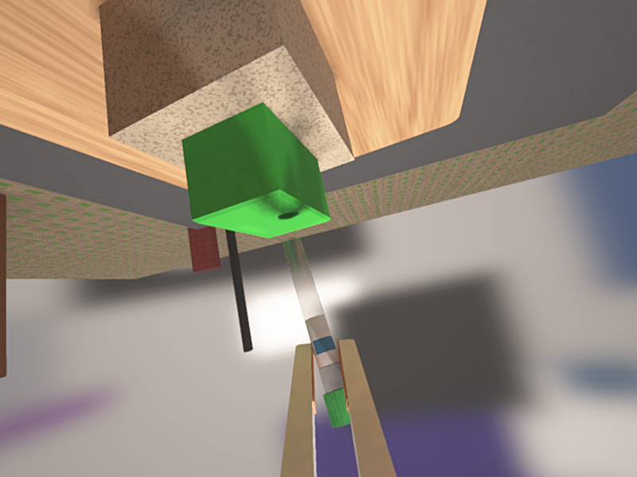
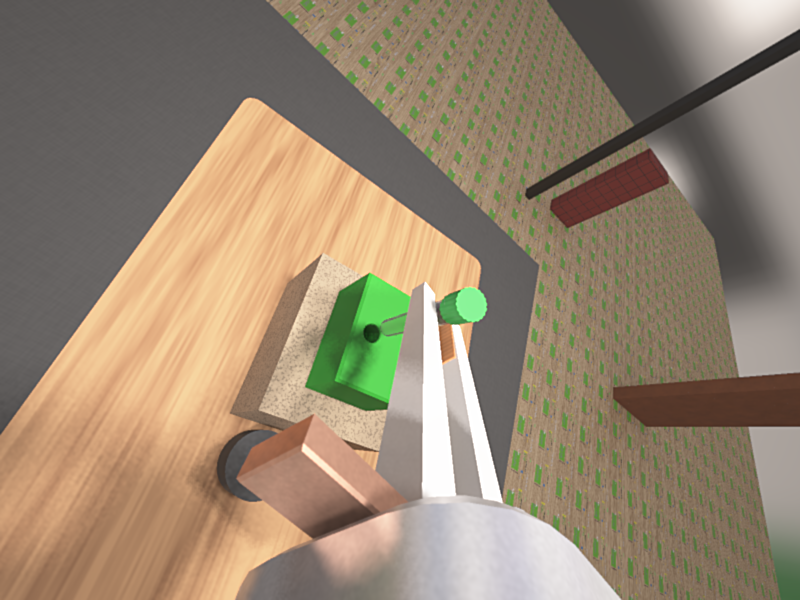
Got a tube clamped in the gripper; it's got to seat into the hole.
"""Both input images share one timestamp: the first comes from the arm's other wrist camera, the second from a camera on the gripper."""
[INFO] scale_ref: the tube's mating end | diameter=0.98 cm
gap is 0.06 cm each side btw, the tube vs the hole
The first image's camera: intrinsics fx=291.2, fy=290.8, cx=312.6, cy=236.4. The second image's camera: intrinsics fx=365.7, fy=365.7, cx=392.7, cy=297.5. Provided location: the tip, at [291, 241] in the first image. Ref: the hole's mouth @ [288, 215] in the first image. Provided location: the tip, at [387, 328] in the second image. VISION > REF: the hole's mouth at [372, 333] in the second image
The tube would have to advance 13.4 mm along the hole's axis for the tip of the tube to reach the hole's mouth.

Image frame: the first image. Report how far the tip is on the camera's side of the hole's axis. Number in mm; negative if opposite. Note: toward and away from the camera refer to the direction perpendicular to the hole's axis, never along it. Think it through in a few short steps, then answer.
The first image: tip at [291, 241], hole at [288, 215]
The second image: tip at [387, 328], hole at [372, 333]
Let g be the gap along the axis, d the offset away from the first image's camera, and s the offset to the right in the first image
s ≈ -1.2 mm
In the first image it looks 13.4 mm out along the axis: 0.96 g + 0.27 d = 13.4
In the second image it looks 9.3 mm out along the axis: 0.56 g + 0.75 d - 0.35 s = 9.3
Solving: g = 13.5 mm, d = 1.8 mm
=> -1.8
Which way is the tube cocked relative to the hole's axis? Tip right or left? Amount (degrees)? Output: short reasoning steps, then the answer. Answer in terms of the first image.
Tip at [291, 241]
50 mm back along its center line: [320, 336]
If it were straight, that would be at [310, 338]
The difference has a component of 10.1 px right
At about 2.12 px/mm, that's 10.1 / 2.12 = 4.8 mm
Its rear end leans asin(4.8 / 50) = 6° that way, so its tip points left
=> Left, 6°
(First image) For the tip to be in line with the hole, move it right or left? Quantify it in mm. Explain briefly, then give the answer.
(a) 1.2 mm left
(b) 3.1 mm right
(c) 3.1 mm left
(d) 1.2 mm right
Tip at [291, 241], hole at [288, 215]
Gap along the axis ≈ 13.4 mm
Pushed straight in, it lands at [286, 217]
Its miss has a component of 2.3 px left
Scale that way ≈ 1.88 px/mm
Offset = 2.3 / 1.88 = 1.2 mm
=> d
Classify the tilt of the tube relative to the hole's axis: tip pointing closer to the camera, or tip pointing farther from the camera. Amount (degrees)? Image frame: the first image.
Farther, 15°
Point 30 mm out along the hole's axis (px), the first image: [299, 271]
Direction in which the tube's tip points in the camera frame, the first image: [-0.29, -0.85, 0.43]
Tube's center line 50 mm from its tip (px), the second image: [427, 316]
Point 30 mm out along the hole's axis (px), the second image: [402, 321]
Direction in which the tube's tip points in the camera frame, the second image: [-0.36, 0.17, 0.92]
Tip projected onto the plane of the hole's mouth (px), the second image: [374, 332]
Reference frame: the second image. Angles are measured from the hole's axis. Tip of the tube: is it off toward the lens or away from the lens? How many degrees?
Away from the lens, 16°
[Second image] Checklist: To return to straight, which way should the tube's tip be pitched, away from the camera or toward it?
The tip should be pitched 16° toward the camera.
